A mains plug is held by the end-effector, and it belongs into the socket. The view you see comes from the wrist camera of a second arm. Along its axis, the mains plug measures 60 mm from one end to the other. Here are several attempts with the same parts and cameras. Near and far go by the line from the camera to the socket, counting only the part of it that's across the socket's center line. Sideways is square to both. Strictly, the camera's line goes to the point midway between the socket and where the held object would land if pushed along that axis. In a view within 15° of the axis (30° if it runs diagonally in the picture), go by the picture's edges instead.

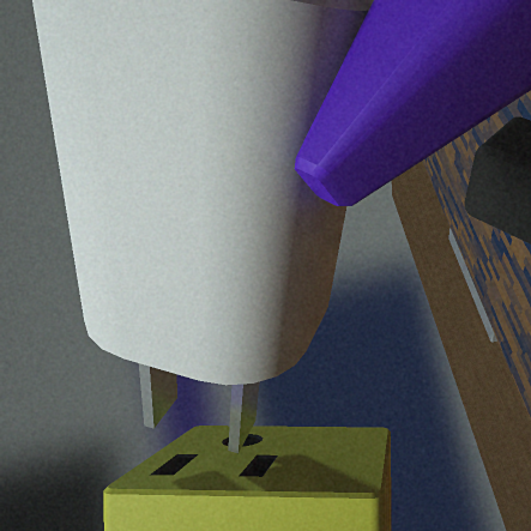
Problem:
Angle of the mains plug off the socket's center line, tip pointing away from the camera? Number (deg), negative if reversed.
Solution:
35
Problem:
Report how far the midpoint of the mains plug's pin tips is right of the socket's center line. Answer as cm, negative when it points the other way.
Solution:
-0.18
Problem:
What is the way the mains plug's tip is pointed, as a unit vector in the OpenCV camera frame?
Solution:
[-0.21, 0.82, 0.54]

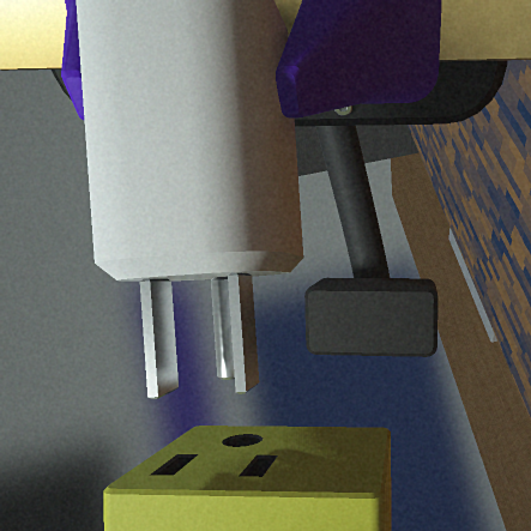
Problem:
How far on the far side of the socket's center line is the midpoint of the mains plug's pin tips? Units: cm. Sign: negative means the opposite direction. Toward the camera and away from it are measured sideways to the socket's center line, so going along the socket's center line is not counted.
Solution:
0.06
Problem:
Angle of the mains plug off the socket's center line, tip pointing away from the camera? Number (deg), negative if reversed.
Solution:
-1
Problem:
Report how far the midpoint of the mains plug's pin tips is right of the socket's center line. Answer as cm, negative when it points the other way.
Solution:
-0.16
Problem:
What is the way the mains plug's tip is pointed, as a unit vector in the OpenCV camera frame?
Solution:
[0.07, 1.00, 0.01]

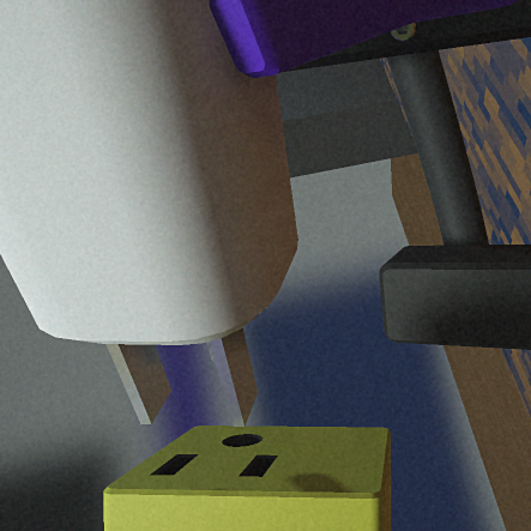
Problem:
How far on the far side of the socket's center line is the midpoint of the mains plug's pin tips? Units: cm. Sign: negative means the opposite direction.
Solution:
-0.48
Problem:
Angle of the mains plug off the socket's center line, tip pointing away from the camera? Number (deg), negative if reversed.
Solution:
30
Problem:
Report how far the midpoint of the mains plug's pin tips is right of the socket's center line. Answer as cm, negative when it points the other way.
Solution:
-0.21
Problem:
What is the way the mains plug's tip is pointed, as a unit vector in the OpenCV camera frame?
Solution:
[0.03, 0.84, 0.54]

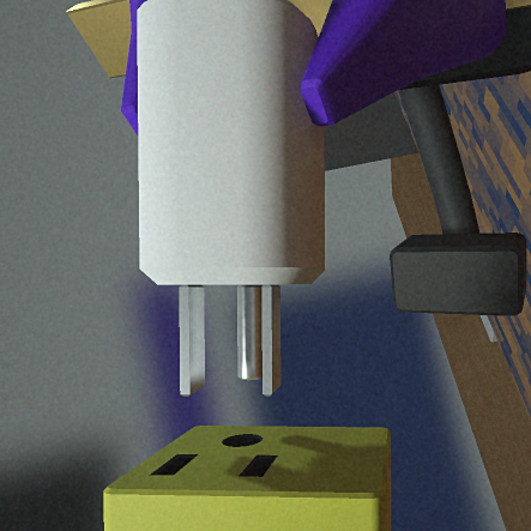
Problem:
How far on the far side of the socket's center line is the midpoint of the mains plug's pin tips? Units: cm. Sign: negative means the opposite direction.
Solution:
0.56
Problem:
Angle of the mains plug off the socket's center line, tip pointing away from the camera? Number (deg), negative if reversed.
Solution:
0
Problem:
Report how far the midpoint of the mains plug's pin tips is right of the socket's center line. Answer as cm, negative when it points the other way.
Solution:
0.20
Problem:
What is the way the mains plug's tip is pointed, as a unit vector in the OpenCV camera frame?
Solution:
[0.00, 1.00, 0.01]

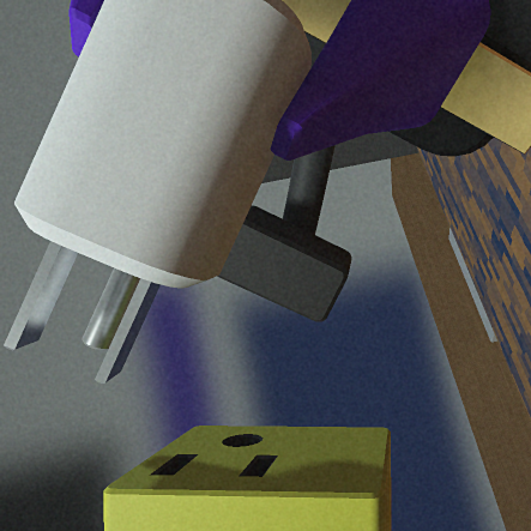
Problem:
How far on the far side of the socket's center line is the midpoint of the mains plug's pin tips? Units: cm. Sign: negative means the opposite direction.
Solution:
1.09
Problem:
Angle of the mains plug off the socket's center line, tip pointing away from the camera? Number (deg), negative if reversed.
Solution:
12
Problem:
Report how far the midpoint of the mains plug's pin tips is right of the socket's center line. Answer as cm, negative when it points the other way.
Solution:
-2.14
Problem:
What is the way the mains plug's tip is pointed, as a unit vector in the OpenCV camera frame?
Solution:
[-0.42, 0.91, 0.02]
